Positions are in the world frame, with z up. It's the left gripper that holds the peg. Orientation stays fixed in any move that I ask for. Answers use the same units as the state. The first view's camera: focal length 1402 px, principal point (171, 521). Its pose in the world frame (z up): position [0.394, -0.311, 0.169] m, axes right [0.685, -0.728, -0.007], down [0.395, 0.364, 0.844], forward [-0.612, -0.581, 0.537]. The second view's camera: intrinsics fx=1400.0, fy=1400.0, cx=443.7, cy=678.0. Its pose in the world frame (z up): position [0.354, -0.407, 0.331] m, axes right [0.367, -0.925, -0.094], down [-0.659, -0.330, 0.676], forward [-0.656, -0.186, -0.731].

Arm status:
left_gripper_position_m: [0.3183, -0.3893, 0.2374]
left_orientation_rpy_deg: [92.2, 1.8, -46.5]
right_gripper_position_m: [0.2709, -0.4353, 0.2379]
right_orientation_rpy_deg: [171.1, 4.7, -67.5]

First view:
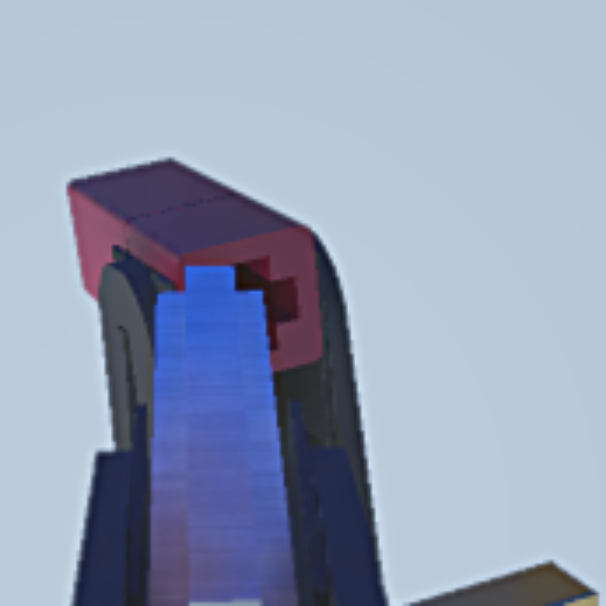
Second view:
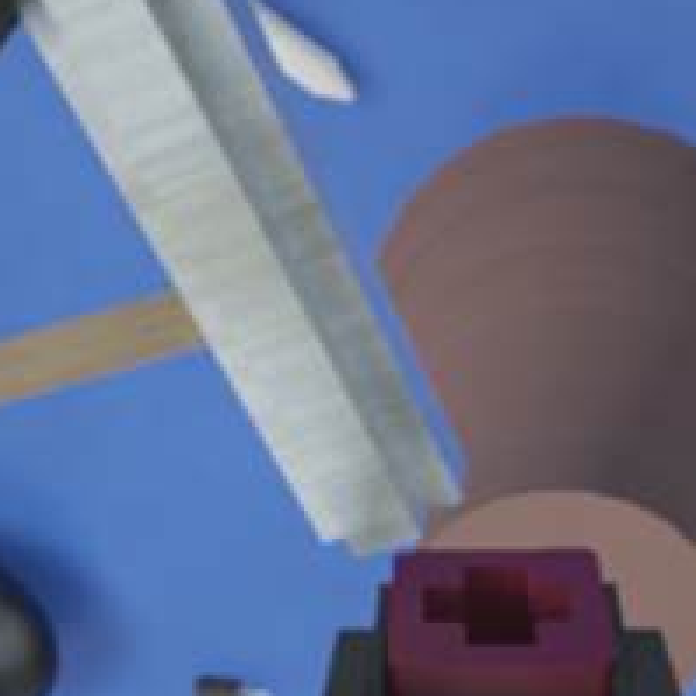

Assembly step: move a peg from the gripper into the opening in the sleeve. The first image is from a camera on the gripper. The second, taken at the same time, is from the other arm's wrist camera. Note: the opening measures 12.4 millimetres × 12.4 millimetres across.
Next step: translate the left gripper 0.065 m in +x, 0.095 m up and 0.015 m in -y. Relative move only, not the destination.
[0.0650, -0.0150, 0.0950]
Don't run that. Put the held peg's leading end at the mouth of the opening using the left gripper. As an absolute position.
[0.3150, -0.4003, 0.2411]
